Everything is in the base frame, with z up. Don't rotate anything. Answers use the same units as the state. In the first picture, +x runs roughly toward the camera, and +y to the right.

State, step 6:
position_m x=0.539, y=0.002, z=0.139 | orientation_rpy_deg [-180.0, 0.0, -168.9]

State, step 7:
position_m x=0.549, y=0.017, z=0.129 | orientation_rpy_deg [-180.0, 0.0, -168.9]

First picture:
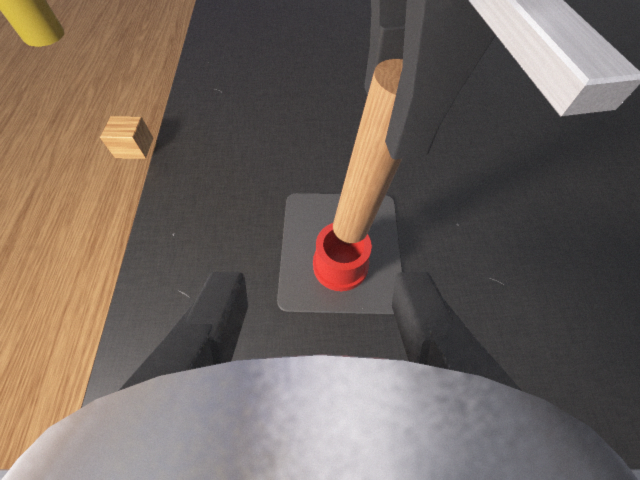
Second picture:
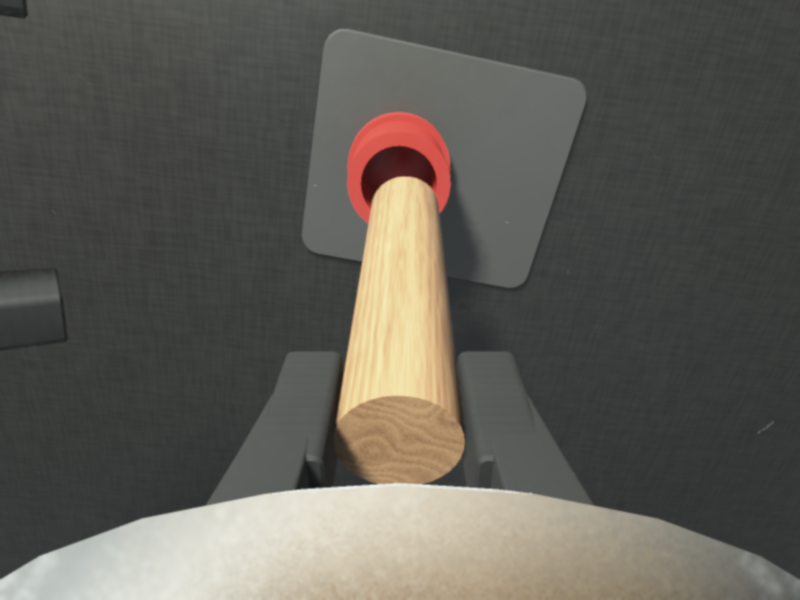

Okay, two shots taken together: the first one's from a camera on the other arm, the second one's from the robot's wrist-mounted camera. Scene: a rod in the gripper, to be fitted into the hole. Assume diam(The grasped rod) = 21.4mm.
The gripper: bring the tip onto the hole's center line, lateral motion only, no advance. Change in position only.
x=0.003, y=-0.003, z=0.000
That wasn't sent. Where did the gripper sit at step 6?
x=0.539, y=0.002, z=0.139
